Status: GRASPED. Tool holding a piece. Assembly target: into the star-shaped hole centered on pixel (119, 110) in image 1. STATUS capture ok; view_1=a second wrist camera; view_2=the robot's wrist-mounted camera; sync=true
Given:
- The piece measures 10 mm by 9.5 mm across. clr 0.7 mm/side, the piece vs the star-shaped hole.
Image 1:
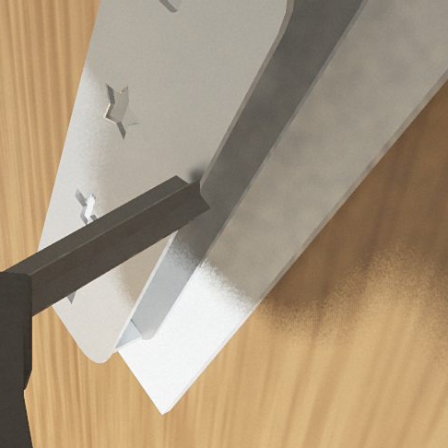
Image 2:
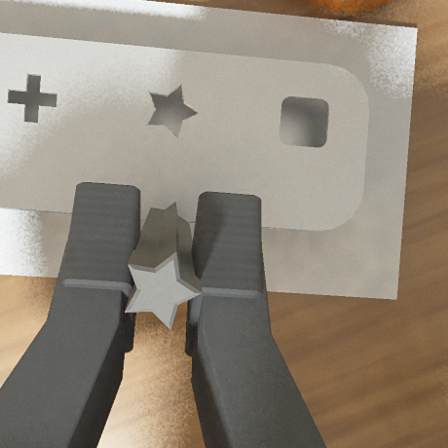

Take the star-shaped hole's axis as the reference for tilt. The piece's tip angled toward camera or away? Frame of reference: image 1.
away

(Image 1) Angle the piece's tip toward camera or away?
toward

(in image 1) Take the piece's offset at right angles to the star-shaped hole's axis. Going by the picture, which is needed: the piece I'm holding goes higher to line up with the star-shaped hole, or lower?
higher

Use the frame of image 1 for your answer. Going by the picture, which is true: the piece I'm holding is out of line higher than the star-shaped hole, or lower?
lower

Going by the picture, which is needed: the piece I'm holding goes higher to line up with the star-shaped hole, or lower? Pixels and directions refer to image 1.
higher

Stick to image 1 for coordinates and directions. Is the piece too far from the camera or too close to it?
Too close to the camera, by 15.8 mm.

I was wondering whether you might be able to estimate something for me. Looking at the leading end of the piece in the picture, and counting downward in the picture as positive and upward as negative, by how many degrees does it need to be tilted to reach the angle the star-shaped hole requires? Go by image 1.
+6°

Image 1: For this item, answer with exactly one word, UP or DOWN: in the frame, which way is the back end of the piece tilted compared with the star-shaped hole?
DOWN

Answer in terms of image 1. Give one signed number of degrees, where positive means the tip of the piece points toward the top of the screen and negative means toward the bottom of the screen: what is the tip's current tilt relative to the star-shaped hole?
6
